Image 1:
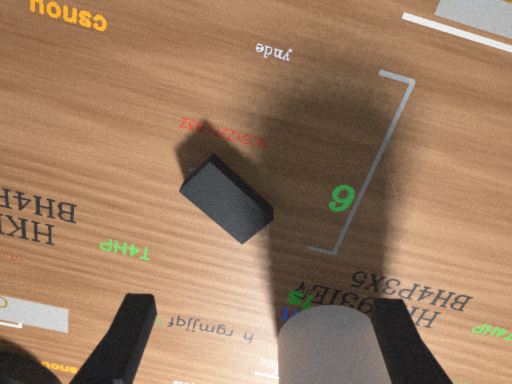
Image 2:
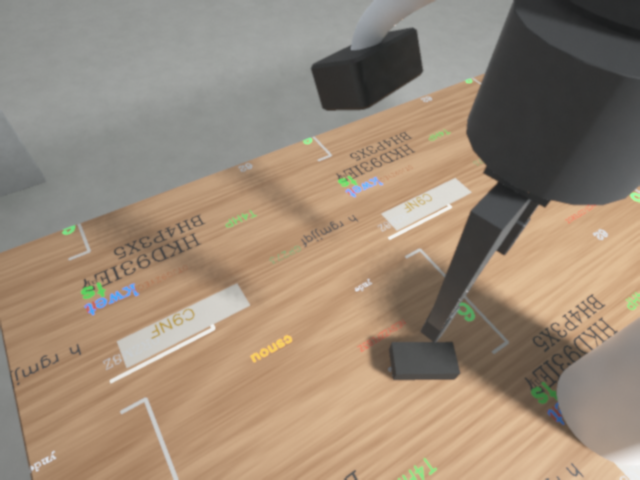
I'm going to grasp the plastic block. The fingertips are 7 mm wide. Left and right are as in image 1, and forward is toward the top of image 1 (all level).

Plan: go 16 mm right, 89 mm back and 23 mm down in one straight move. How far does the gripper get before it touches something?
About 83 mm
